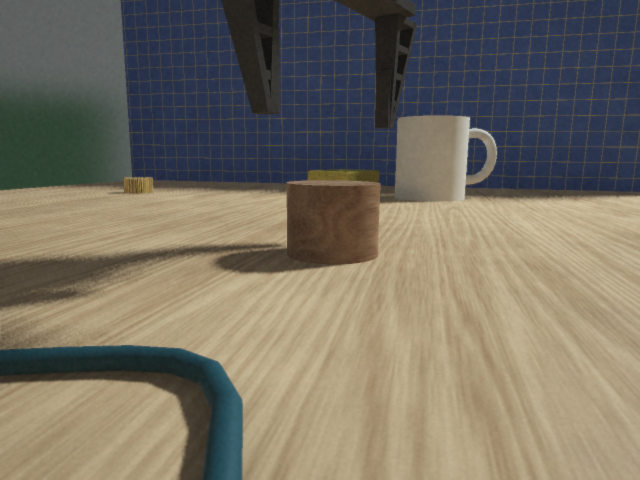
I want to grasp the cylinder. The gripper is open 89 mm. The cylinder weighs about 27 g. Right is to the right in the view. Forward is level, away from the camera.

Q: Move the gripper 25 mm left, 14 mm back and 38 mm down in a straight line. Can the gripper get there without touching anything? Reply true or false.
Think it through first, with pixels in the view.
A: Path of the gripper's tip: (336, 122) to (278, 209)
Height above the table: 59 mm to 22 mm
Nothing is in the way.
Answer: true
